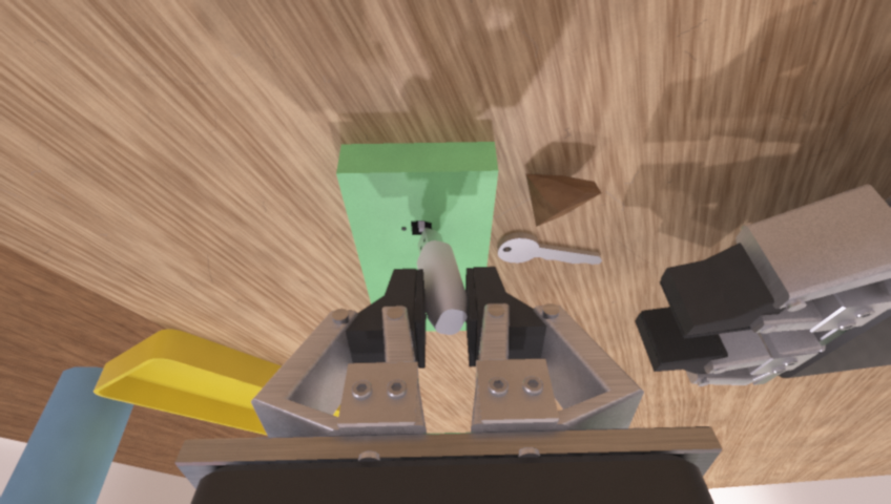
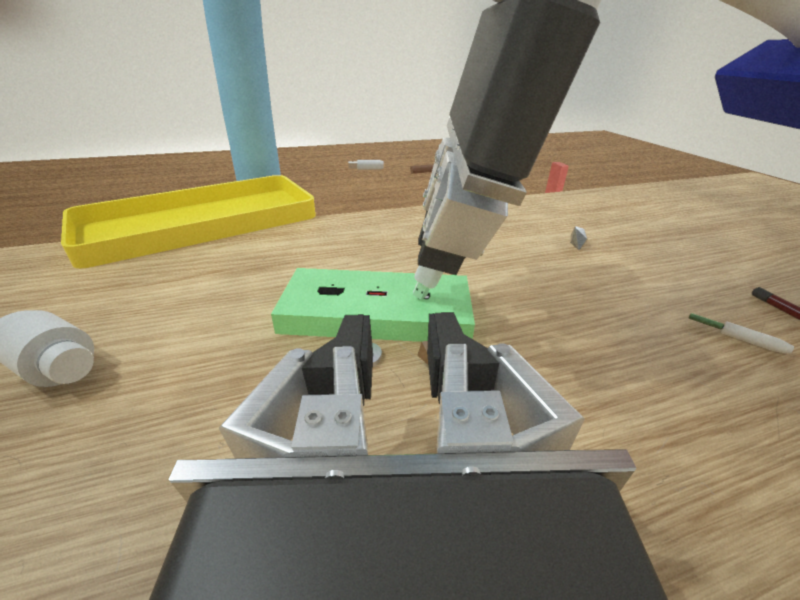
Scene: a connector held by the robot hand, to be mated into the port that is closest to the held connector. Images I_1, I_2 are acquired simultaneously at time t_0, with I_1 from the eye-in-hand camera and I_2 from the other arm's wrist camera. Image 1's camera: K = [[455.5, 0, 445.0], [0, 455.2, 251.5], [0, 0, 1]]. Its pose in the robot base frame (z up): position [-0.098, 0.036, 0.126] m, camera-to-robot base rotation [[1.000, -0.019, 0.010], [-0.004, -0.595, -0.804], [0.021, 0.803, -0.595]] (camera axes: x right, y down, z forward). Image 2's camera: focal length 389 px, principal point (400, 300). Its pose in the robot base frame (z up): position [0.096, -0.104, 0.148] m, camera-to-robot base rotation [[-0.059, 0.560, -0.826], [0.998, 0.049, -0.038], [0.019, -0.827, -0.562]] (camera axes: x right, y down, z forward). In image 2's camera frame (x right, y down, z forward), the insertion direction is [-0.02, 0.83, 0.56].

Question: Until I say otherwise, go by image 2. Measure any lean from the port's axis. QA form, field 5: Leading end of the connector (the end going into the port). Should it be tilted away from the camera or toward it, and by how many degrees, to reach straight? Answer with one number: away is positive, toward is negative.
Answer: -8.7°
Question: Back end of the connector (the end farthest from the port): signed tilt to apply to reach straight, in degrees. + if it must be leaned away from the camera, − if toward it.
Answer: 8.7°
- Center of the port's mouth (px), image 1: (421, 228)
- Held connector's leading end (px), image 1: (429, 237)
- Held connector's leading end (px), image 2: (419, 294)
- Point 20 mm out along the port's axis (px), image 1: (421, 271)
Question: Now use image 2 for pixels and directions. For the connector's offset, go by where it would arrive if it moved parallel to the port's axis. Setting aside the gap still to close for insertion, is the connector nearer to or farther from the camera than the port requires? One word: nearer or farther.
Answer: nearer
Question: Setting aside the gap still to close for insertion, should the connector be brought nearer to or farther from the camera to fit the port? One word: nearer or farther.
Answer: farther
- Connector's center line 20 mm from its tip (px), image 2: (430, 270)
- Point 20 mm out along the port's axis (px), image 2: (425, 267)
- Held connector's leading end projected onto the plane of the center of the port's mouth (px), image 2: (418, 298)
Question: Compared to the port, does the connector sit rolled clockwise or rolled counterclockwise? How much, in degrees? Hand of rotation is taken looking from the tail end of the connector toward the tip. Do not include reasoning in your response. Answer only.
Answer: Clockwise, 23.9°
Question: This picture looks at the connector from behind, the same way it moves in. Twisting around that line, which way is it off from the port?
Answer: Clockwise.
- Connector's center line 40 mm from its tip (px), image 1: (447, 308)
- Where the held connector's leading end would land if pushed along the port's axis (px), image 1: (429, 232)
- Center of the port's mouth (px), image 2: (423, 295)
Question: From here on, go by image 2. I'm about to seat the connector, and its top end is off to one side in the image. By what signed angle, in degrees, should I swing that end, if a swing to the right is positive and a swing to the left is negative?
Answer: -17.0°
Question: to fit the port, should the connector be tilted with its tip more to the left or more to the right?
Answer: right
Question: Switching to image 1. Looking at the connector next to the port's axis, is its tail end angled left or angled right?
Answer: Right
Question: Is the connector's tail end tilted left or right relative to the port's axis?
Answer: Right
